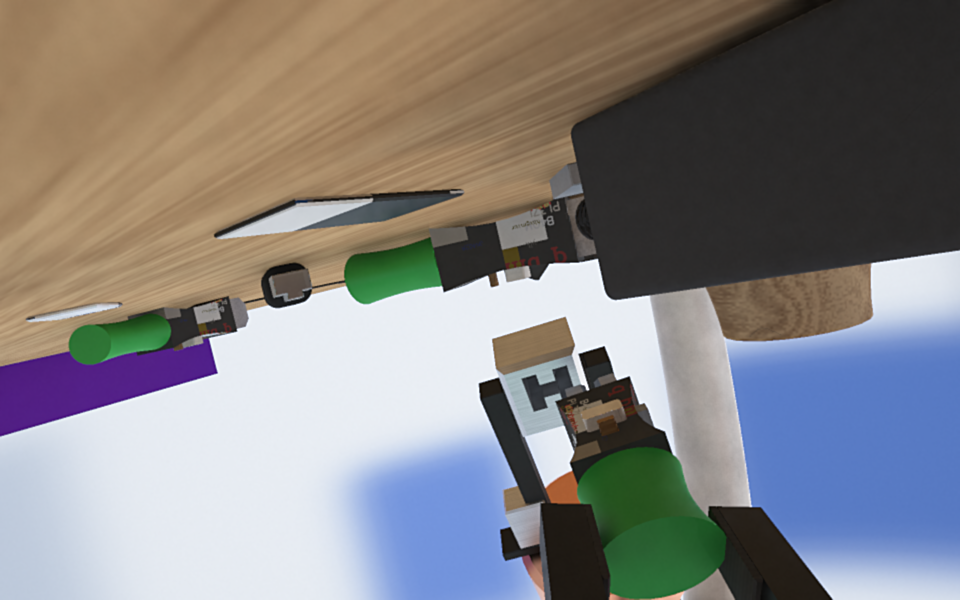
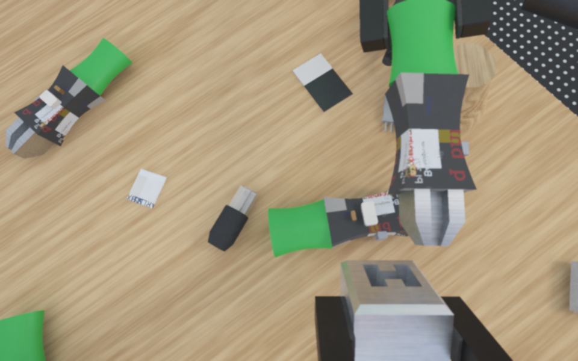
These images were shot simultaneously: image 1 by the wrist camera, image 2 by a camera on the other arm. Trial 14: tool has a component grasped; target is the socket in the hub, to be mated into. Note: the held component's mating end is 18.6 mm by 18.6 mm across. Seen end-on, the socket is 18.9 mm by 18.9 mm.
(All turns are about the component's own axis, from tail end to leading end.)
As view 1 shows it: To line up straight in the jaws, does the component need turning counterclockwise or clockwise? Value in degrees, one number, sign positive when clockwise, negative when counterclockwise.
21
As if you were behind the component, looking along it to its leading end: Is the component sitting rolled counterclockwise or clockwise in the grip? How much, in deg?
21° counterclockwise
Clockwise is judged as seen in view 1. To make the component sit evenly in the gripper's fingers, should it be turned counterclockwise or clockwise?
clockwise
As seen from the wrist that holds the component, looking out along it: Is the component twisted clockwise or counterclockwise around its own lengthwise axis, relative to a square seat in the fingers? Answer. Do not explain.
counterclockwise
